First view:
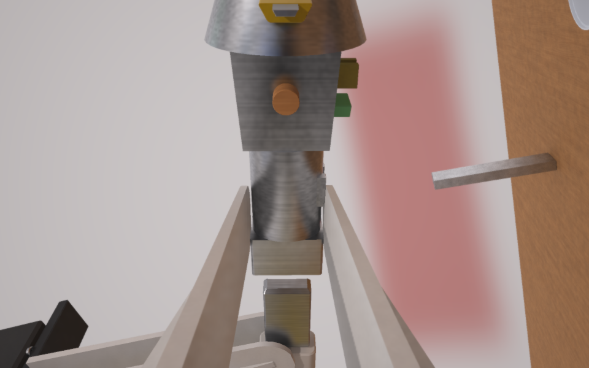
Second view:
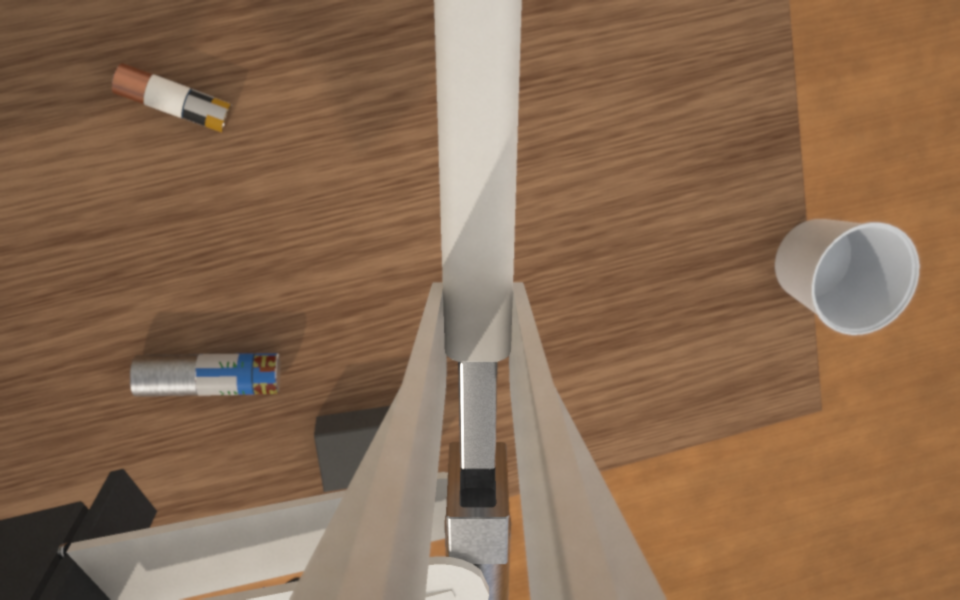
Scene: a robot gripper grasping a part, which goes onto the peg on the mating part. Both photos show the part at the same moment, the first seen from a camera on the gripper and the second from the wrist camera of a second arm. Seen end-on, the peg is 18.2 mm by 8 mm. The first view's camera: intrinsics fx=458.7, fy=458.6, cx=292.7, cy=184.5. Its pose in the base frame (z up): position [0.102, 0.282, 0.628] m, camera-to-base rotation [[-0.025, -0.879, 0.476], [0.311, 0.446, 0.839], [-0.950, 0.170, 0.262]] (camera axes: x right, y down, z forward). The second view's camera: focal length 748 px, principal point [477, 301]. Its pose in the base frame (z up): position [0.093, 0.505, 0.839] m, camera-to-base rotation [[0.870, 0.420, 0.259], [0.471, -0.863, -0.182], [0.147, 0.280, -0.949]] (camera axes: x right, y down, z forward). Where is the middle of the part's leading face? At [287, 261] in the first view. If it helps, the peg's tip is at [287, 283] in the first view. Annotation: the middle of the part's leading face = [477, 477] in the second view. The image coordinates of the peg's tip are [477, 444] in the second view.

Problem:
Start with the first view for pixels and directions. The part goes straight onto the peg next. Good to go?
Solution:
Yes. It's lined up and straight, so push it straight on.
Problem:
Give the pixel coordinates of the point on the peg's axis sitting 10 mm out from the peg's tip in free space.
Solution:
[287, 263]
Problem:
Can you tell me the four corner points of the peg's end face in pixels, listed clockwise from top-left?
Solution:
[266, 278], [308, 277], [308, 288], [265, 289]
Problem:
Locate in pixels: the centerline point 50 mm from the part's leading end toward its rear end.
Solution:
[286, 139]
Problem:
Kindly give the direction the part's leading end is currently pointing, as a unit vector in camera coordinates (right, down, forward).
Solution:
[0.00, 0.85, 0.53]
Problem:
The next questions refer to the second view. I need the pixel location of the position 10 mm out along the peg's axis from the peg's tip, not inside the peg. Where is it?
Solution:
[477, 474]
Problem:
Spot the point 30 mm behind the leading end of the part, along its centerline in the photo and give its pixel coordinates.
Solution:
[477, 558]
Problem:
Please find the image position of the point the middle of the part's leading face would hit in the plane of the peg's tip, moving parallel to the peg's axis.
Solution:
[477, 444]
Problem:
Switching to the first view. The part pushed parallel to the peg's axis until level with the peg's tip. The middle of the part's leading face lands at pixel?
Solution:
[287, 283]
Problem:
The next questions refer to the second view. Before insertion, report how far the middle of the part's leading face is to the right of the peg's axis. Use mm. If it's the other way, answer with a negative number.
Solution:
0
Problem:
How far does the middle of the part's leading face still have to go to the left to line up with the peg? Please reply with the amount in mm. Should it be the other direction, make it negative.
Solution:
0
